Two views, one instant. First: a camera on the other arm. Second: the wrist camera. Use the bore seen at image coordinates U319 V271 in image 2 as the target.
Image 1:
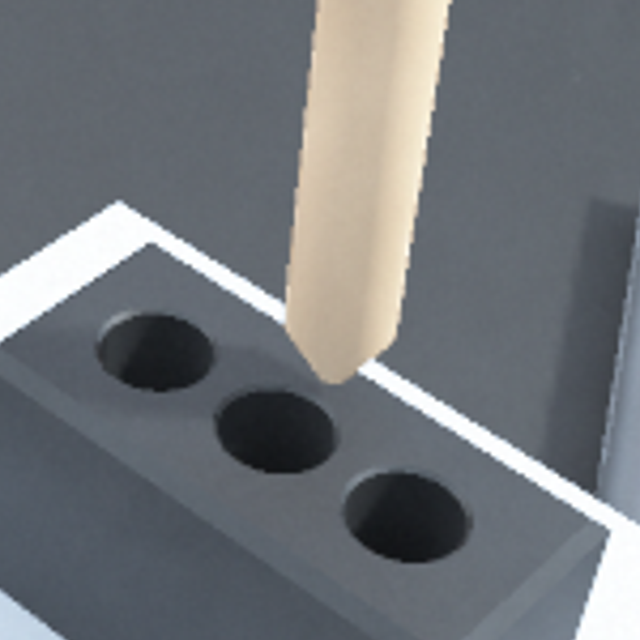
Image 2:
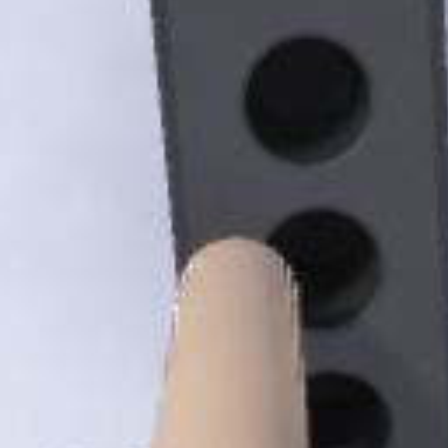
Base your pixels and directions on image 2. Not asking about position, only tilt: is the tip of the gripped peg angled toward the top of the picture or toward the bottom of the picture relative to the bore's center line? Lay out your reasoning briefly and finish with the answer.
Tip at (238, 279)
30 mm back along its center line: (233, 371)
If it were straight, that would be at (232, 358)
The difference has a component of 12.4 px toward the bottom of the picture
At about 11.54 px/mm, that's 12.4 / 11.54 = 1.1 mm
Its tail end leans asin(1.1 / 30) = 2° that way, so its tip points toward the top of the picture
Answer: Up

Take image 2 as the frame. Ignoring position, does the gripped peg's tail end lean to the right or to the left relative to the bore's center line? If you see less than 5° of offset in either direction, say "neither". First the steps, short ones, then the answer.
Tip at (238, 279)
30 mm back along its center line: (233, 371)
If it were straight, that would be at (232, 358)
The difference has a component of 0.8 px to the right
At about 11.84 px/mm, that's 0.8 / 11.84 = 0.1 mm
Its tail end leans asin(0.1 / 30) = 0° that way
Answer: neither

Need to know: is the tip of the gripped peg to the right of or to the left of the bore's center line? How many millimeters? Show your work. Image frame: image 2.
Tip at (238, 279), bore at (319, 271)
Gap along the axis ≈ 2.7 mm
Pushed straight in, it lands at (238, 273)
Its miss has a component of 81.5 px to the left
Scale that way ≈ 9.89 px/mm
Offset = 81.5 / 9.89 = 8.2 mm
Answer: Left, 8.2 mm
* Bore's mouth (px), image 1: (277, 427)
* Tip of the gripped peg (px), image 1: (333, 373)
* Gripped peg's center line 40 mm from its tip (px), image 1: (376, 48)
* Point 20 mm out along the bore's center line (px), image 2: (325, 319)
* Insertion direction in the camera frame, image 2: [0.00, -0.33, 0.94]
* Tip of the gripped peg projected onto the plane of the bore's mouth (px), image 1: (329, 391)

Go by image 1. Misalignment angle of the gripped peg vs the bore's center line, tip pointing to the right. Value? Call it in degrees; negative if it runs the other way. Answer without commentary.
2

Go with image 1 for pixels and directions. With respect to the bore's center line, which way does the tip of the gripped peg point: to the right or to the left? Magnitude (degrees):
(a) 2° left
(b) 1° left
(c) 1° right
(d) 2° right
d
